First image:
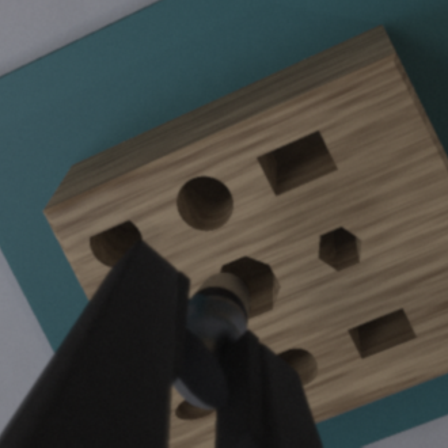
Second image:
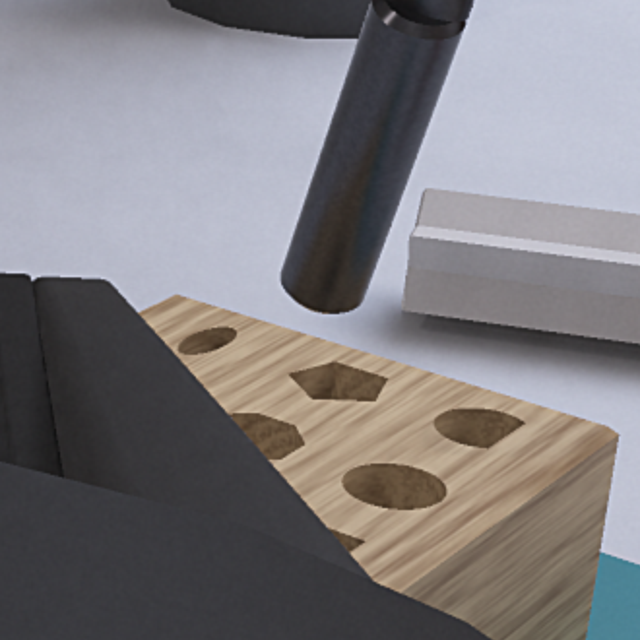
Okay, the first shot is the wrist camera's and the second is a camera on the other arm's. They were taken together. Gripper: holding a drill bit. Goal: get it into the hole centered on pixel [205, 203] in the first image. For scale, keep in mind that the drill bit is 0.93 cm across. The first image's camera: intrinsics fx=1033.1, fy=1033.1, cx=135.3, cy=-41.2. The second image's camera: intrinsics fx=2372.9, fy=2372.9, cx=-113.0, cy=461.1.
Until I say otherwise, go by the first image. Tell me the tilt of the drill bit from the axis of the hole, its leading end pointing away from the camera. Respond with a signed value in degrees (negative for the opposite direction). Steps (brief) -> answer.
If it were straight, the drill bit would be seen about 26° from end-on
It's seen about 5° from end-on
Its back end leans 26 - 5 = 21° closer to the camera, so its leading end points farther from the camera
So: +21
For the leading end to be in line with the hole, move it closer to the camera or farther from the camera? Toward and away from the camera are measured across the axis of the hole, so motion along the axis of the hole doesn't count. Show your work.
The first image: leading end at (224, 299), hole at (205, 203)
The second image: leading end at (320, 290), hole at (394, 486)
Let g be the gap along the axis, d the offset away from the first image's camera, and s the offset to the right in the first image
s ≈ 6.6 mm
In the first image it looks 15.4 mm out along the axis: 0.36 g + 0.93 d - 0.04 s = 15.4
In the second image it looks 19.9 mm out along the axis: 0.9 g + 0.39 d - 0.2 s = 19.9
Solving: g = 19.6 mm, d = 9.3 mm
So: closer
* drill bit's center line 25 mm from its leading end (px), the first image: (218, 312)
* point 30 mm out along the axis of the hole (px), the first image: (190, 268)
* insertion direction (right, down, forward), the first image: [0.14, -0.13, 0.98]
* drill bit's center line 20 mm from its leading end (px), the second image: (372, 144)
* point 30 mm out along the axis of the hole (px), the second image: (425, 224)
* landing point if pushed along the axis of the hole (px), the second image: (304, 454)
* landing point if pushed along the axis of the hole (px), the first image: (230, 254)
